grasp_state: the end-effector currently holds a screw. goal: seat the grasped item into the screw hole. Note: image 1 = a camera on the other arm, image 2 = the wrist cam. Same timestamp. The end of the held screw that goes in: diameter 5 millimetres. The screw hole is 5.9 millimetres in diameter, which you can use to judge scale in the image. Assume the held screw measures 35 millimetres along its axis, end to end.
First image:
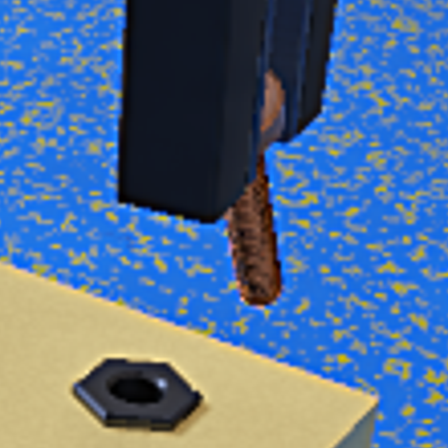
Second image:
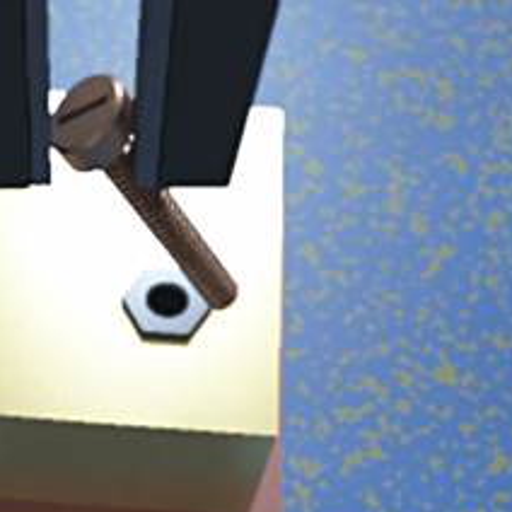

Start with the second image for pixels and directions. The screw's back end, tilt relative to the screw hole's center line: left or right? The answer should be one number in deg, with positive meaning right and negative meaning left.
-33.0
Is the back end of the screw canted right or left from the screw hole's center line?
left
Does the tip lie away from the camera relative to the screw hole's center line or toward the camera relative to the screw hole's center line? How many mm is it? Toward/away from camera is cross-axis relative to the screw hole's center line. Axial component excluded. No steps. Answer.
toward, 9.0 mm
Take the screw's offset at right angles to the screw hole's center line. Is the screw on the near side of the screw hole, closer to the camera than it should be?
Yes
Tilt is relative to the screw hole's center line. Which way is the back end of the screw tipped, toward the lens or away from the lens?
Toward the lens
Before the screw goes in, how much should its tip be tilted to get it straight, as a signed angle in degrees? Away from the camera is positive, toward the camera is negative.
-8.9°
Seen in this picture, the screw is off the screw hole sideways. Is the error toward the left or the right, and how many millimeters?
Toward the right, 8.1 mm
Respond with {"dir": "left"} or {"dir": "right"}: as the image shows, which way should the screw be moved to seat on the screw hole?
{"dir": "left"}
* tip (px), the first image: (260, 288)
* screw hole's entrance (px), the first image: (137, 387)
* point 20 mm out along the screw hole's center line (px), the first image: (154, 224)
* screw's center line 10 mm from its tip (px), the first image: (252, 239)
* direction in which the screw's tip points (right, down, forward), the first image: [0.21, 0.56, 0.80]
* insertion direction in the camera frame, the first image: [-0.05, 0.91, 0.41]
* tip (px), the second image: (225, 296)
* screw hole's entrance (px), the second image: (167, 299)
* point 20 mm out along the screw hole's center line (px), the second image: (181, 193)
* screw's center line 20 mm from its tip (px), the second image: (152, 202)
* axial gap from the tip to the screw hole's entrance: 12.8 mm
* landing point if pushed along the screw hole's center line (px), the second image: (212, 357)
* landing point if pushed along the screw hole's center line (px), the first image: (246, 390)
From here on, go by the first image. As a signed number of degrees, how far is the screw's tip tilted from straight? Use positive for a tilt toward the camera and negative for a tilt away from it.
-32.9°
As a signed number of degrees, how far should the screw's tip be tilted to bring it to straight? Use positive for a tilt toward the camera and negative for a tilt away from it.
+32.9°
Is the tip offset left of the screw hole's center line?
no
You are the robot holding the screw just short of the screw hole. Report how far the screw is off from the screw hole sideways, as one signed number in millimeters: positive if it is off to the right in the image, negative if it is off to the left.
+11.9 mm
